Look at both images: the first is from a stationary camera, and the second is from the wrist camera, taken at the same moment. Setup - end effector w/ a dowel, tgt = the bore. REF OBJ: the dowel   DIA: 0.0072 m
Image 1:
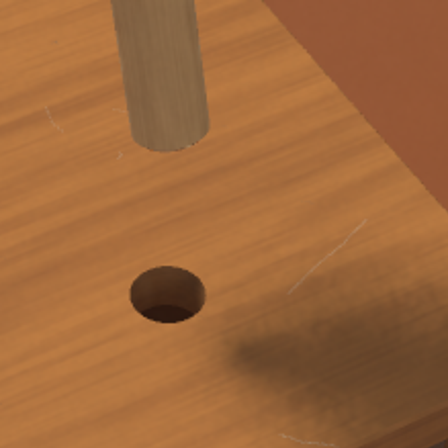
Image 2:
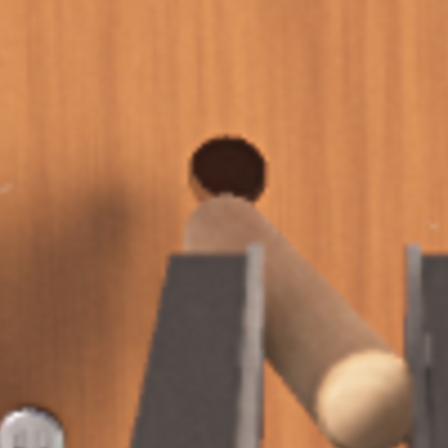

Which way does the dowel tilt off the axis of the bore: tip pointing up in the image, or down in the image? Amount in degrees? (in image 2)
Down, 1.3°

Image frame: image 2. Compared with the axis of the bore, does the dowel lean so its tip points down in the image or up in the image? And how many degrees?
Down, 1.3°

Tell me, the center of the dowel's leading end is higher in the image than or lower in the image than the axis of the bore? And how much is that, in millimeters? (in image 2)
Lower, 0.3 mm

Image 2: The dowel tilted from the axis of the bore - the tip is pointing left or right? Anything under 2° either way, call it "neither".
Left

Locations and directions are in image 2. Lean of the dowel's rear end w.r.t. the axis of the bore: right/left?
Right
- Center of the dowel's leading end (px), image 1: (171, 132)
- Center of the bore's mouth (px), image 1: (167, 294)
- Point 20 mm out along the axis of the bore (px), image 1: (171, 146)
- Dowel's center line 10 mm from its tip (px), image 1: (157, 35)
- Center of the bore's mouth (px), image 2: (227, 174)
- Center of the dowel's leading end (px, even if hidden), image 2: (223, 235)
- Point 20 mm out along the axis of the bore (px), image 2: (217, 228)
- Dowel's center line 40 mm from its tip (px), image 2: (335, 365)
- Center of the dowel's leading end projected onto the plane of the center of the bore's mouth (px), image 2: (233, 177)
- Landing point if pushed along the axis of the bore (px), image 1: (167, 289)
